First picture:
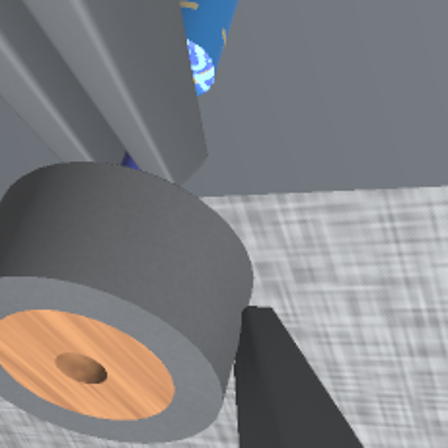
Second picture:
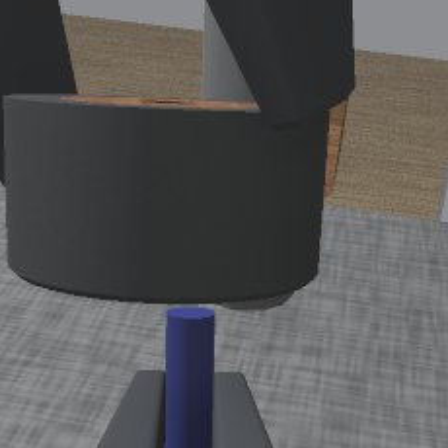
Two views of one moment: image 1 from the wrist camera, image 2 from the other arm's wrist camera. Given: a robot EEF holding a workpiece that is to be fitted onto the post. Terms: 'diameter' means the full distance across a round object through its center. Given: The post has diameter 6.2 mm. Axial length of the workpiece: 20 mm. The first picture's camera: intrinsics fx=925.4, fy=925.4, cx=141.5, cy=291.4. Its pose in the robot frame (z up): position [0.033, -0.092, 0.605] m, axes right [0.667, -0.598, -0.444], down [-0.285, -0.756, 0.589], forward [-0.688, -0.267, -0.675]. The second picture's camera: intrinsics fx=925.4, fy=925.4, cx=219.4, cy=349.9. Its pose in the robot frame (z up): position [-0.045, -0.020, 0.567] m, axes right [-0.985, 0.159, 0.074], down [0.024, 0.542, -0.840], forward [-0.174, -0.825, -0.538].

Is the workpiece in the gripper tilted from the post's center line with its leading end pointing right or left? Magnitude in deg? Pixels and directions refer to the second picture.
1° left
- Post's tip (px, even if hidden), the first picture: (117, 231)
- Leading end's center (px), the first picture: (124, 254)
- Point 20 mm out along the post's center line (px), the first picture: (78, 340)
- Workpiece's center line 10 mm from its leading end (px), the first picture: (103, 308)
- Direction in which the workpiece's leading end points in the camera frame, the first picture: [0.27, -0.78, 0.57]
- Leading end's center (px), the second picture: (164, 268)
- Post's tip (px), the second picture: (190, 312)
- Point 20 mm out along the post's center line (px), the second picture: (193, 150)
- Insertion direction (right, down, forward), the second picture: [-0.02, 0.96, 0.28]
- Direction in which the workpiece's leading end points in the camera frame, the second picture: [-0.04, 0.96, 0.29]
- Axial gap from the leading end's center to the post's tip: 5.6 mm
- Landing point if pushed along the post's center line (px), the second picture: (163, 312)
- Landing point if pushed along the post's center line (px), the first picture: (134, 225)
